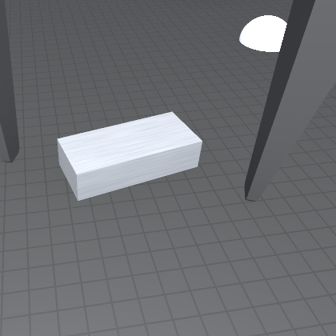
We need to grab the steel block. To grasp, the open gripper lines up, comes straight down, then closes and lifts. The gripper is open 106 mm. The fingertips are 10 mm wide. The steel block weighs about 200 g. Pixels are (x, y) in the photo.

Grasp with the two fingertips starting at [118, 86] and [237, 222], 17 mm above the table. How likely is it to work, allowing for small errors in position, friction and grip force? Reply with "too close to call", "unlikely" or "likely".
unlikely
